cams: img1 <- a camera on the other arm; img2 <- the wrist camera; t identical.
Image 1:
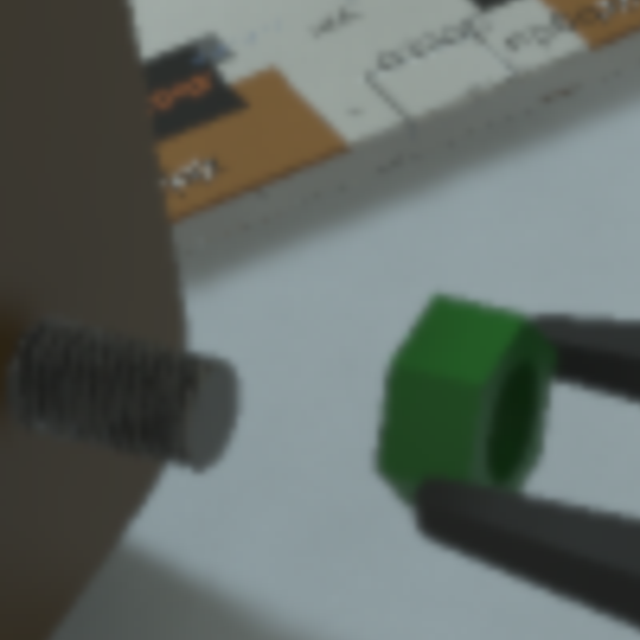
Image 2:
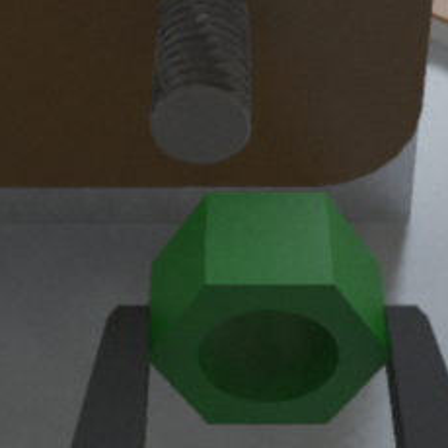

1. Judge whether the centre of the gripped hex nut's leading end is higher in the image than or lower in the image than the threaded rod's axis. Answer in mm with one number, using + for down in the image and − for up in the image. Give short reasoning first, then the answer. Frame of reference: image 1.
Leading end at (418, 400), threaded rod at (215, 416)
Gap along the axis ≈ 16.2 mm
Pushed straight on, it lands at (242, 357)
Its miss has a component of 63.3 px up in the image
Scale that way ≈ 11.98 px/mm
Offset = 63.3 / 11.98 = 5.3 mm
=> -5.3
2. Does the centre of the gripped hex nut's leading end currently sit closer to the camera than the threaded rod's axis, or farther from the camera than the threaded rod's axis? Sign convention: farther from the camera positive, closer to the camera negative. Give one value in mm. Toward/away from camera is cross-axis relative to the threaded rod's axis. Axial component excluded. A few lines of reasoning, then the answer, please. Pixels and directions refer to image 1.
Image 1: leading end at (418, 400), threaded rod at (215, 416)
Image 2: leading end at (264, 260), threaded rod at (200, 128)
Let g be the gap along the axis, d the offset away from image 1's camera, and s the offset downward in image 1
s ≈ -5.3 mm
In image 1 it looks 15.8 mm out along the axis: 0.91 g + 0.41 d = 15.8
In image 2 it looks 5.5 mm across the axis (right is positive): 0.72 d - 0.69 s = 5.5
Solving: g = 16.2 mm, d = 2.6 mm
=> 2.6
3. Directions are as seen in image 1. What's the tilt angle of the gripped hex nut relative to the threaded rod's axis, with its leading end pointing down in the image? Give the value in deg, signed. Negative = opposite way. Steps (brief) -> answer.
Leading end at (418, 400)
10 mm back along its center line: (529, 426)
If it were straight, that would be at (529, 426)
The difference has a component of 0.0 px down in the image
At about 12.21 px/mm, that's 0.0 / 12.21 = 0.0 mm
Its tail end leans asin(0.0 / 10) = 0° that way
=> 0
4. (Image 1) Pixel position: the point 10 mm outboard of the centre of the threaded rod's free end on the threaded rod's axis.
(324, 442)
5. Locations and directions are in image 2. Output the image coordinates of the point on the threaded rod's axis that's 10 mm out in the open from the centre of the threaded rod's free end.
(198, 214)
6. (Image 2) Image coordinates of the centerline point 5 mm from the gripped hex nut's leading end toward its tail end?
(266, 315)
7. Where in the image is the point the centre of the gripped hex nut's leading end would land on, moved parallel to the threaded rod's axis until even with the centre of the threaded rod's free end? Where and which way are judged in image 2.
(259, 113)
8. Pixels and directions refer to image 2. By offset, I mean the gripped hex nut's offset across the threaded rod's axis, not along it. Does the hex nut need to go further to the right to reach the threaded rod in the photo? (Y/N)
N
